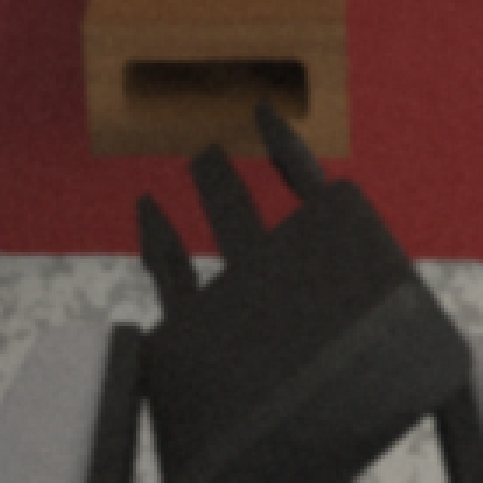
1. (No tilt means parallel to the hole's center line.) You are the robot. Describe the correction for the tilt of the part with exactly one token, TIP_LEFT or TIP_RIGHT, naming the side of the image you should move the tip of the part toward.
TIP_RIGHT
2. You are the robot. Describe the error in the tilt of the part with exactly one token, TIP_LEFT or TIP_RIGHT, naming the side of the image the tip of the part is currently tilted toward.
TIP_LEFT
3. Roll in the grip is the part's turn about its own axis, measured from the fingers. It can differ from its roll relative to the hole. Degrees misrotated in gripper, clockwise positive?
-31.6°
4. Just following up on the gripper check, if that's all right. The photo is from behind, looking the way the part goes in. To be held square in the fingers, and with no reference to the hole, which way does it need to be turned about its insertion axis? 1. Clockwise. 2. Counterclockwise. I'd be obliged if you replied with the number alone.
1
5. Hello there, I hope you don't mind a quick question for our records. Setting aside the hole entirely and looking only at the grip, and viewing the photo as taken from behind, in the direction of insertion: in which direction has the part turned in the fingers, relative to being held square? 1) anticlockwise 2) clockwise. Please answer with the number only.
1
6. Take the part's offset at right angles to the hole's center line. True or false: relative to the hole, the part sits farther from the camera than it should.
True
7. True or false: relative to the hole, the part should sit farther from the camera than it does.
False
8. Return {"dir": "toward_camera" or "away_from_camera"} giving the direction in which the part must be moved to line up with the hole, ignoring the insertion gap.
{"dir": "toward_camera"}
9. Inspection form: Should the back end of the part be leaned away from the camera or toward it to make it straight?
The back end should be leaned 6.6° away from the camera.
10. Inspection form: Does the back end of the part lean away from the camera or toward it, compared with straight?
The back end leans 6.6° toward the camera.
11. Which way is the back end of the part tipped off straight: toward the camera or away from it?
The back end is tipped toward the camera.
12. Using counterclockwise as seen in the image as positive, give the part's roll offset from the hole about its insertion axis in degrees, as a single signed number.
30.9
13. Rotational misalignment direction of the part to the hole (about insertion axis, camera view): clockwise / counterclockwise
counterclockwise
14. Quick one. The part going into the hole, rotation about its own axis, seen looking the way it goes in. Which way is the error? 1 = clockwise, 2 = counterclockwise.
2
